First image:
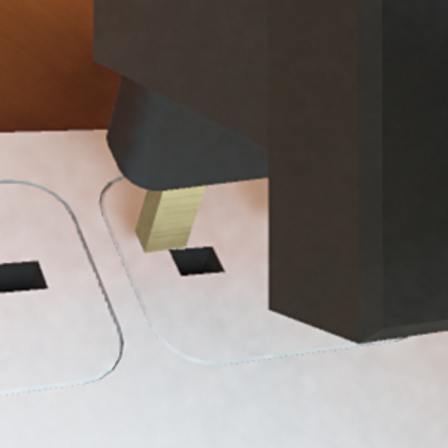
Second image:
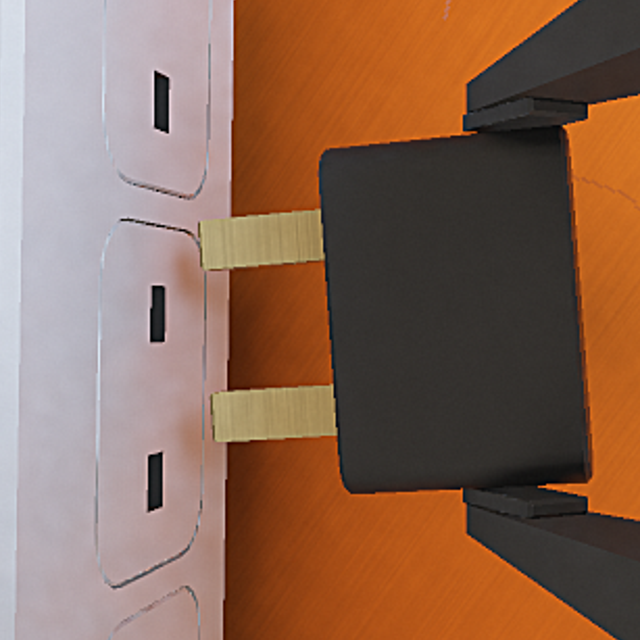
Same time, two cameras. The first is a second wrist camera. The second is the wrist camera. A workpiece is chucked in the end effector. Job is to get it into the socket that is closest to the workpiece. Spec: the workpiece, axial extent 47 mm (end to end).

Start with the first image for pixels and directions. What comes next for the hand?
Swing the workpiece's tail end 4° right and 3° away from the camera, pivoting on its tip. Move the workpiece 5.6 mm right and 7.0 mm away from the camera. Then guide it straight in.
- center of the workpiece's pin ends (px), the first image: (229, 231)
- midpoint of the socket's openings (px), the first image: (260, 255)
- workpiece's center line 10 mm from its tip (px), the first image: (247, 182)
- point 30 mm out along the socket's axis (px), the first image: (334, 108)
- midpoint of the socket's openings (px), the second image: (156, 397)
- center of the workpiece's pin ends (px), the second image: (209, 331)
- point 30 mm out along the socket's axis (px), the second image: (380, 405)
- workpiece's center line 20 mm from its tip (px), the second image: (360, 320)
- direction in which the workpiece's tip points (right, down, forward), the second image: [-0.98, 0.07, 0.19]
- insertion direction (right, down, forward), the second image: [-0.98, -0.02, 0.19]
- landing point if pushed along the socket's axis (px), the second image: (153, 330)
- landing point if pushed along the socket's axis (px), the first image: (212, 267)

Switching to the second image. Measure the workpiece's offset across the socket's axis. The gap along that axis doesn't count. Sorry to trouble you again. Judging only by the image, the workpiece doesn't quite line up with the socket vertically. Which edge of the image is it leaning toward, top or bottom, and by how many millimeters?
Top, 8.8 mm

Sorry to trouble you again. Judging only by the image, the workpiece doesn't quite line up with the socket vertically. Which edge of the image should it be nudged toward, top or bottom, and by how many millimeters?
Bottom, 8.8 mm

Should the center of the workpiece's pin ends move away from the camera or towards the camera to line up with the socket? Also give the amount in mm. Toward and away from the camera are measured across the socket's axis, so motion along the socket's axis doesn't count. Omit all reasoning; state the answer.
1.8 mm away

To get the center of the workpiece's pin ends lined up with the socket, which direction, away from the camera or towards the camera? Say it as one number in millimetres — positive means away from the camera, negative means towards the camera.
1.8
